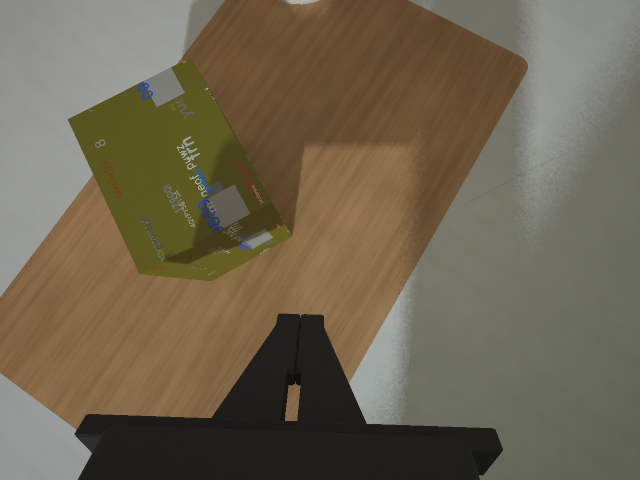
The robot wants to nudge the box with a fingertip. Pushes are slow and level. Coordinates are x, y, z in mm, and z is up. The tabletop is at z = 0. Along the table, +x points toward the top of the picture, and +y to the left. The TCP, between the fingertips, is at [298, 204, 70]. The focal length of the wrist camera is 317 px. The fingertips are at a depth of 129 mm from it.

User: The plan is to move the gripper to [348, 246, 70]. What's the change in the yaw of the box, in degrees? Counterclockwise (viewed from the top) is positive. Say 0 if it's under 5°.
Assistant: 0

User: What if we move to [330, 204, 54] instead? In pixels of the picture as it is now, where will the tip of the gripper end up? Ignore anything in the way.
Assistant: [304, 249]

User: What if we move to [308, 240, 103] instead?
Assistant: [177, 296]

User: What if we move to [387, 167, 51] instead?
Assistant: [378, 136]

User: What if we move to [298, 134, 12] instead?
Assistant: [428, 311]

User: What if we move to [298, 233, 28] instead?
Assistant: [253, 313]

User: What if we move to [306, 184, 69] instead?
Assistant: [351, 301]

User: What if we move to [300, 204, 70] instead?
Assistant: [301, 317]
